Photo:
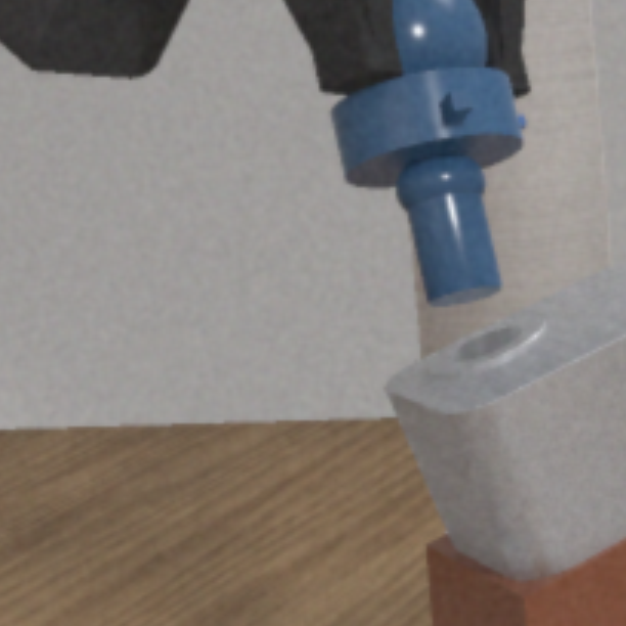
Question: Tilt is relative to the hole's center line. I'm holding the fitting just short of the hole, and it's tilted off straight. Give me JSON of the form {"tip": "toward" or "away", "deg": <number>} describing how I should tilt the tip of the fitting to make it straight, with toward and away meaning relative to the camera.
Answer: {"tip": "away", "deg": 24}
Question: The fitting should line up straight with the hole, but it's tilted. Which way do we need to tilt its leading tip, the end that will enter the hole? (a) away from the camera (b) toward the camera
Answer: a
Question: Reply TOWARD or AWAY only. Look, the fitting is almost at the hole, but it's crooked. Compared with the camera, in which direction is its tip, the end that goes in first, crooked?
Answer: TOWARD
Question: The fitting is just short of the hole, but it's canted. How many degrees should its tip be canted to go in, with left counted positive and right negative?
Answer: -10°
